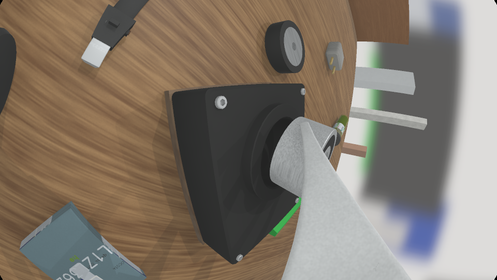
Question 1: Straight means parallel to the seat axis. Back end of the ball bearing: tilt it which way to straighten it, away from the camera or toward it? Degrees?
Toward the camera, 5°
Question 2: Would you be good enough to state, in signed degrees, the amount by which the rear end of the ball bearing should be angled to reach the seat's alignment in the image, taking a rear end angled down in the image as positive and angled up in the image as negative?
-11°
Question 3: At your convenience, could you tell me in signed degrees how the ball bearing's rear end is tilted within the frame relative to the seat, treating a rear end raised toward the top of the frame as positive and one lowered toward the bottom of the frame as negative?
-11°
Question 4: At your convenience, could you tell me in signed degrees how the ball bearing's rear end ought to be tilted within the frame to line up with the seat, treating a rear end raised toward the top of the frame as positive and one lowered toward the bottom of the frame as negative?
+11°
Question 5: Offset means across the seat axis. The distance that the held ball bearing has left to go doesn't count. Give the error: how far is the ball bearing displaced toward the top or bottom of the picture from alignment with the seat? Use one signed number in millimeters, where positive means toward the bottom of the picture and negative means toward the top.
-2.6 mm
